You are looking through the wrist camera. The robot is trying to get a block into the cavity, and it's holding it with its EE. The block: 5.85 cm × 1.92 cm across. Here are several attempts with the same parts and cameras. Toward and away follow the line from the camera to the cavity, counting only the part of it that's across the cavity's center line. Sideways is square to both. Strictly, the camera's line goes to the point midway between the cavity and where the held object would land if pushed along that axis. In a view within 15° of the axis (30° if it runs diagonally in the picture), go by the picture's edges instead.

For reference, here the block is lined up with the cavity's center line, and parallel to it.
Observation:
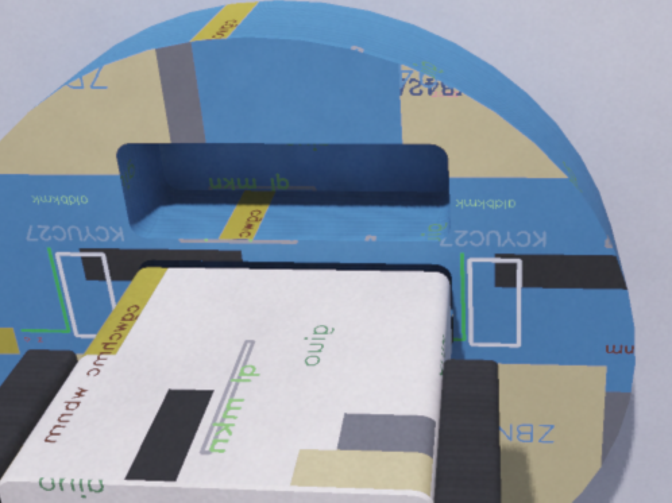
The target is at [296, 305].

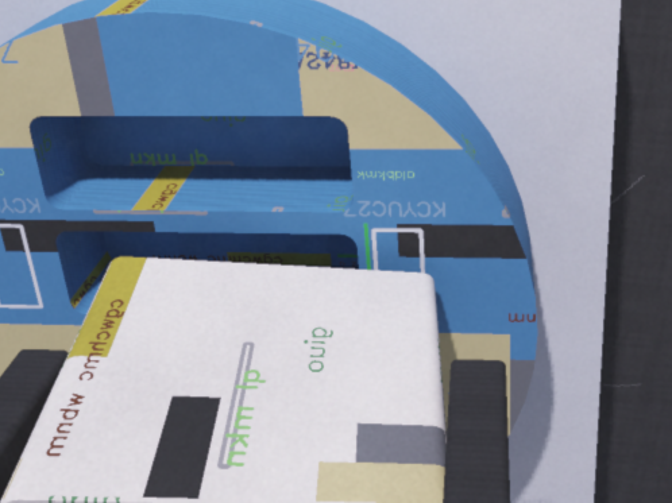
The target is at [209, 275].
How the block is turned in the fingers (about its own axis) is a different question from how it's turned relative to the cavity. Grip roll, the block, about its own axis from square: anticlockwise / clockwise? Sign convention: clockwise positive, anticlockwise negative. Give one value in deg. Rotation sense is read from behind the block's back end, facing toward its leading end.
+9

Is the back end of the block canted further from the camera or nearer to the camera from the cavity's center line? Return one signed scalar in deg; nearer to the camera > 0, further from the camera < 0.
-2

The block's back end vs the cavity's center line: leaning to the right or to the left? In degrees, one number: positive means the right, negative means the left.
+9
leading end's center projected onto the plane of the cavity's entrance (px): [282, 281]

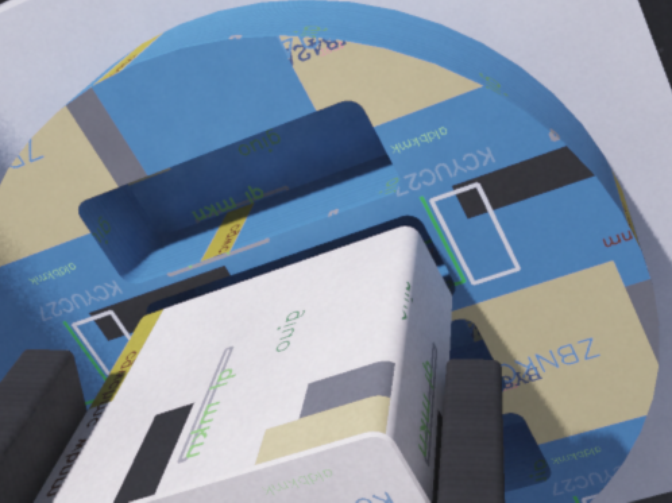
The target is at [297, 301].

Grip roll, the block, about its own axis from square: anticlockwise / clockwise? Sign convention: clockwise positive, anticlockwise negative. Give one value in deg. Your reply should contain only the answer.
-22

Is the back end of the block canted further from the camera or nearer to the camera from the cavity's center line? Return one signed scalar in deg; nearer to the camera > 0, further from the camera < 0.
0

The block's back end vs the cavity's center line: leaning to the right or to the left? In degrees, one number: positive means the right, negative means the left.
0
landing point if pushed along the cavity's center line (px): [296, 300]

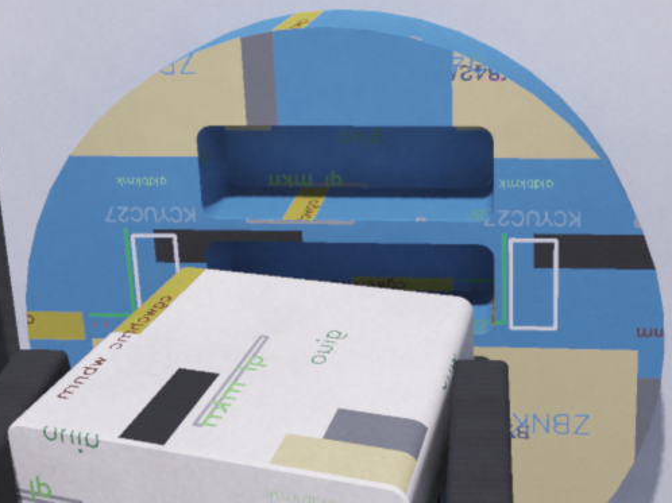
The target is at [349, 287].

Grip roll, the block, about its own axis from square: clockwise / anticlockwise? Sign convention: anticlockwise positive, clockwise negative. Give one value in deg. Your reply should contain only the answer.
0

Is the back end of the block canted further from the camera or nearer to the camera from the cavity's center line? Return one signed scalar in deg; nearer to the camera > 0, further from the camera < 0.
-4

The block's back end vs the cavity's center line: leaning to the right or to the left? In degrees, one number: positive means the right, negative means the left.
-9
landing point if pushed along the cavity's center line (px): [334, 288]

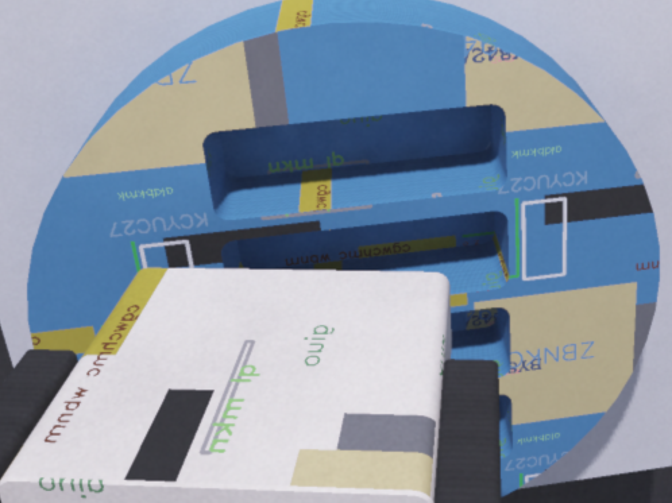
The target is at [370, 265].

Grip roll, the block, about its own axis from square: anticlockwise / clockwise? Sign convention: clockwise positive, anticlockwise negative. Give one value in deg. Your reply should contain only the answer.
0

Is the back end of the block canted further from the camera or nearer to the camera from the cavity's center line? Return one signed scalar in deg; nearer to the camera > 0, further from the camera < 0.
-1

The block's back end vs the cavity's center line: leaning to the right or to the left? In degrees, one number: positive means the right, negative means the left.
-10
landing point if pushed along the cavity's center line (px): [298, 259]

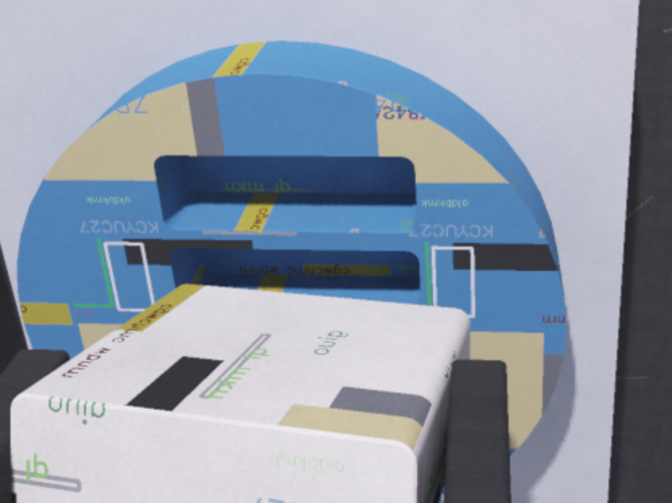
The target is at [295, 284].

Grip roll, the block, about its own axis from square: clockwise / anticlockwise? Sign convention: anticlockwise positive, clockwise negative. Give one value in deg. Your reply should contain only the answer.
-1

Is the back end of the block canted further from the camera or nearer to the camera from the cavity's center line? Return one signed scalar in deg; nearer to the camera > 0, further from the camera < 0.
+15

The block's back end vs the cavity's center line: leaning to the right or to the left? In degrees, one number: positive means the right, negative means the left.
-13
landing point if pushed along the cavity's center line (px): [347, 237]

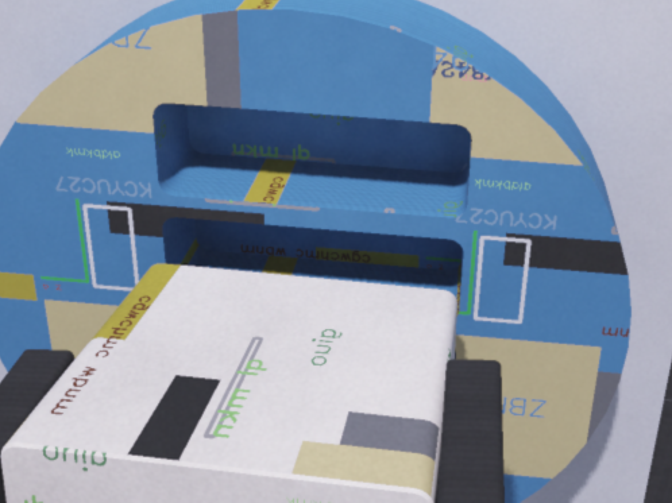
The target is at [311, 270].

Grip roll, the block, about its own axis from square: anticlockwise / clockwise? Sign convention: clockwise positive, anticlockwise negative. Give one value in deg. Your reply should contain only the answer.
+4

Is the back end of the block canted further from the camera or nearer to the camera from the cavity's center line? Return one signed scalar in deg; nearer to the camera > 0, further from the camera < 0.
+5

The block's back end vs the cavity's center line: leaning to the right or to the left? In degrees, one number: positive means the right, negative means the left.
-4
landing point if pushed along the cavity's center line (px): [311, 287]

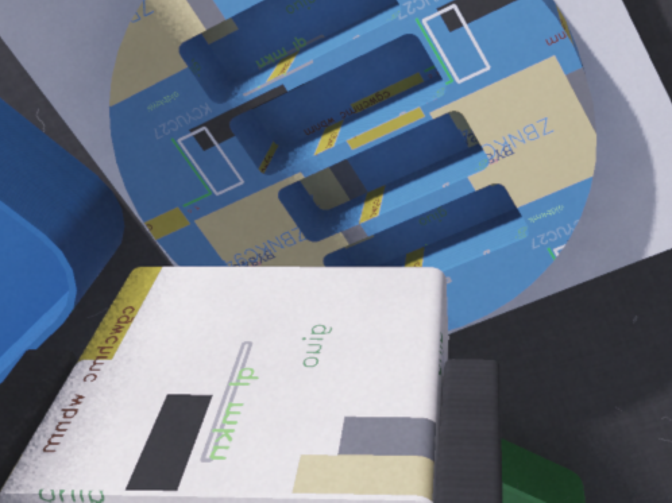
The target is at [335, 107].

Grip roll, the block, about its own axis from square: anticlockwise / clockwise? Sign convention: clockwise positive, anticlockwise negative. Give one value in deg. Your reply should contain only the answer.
0

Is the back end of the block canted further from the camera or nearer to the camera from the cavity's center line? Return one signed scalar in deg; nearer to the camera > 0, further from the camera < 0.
-2

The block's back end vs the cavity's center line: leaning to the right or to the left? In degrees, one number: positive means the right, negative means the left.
+2
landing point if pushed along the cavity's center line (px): [351, 131]
